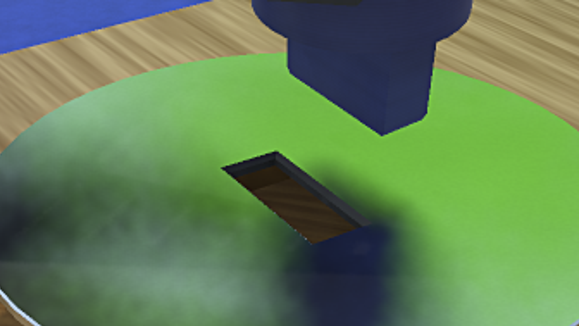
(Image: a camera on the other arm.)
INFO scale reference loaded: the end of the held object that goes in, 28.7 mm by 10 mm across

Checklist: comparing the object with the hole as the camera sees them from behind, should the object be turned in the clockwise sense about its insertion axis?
Yes
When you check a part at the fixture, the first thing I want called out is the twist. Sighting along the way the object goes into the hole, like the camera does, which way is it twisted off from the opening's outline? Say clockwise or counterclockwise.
counterclockwise
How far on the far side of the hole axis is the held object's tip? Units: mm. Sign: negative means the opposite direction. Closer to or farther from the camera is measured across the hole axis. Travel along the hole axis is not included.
17.9
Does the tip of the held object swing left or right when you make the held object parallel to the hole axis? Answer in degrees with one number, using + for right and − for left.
1
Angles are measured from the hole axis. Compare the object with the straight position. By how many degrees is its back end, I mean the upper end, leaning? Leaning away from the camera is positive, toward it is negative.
-4°
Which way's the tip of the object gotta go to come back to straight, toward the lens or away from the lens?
Toward
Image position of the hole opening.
(293, 194)
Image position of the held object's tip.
(354, 96)
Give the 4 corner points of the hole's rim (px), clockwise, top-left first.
(227, 168), (275, 153), (364, 222), (314, 240)
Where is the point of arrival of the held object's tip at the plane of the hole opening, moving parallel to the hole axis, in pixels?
(351, 148)
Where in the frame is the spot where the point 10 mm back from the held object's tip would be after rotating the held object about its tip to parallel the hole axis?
(357, 40)
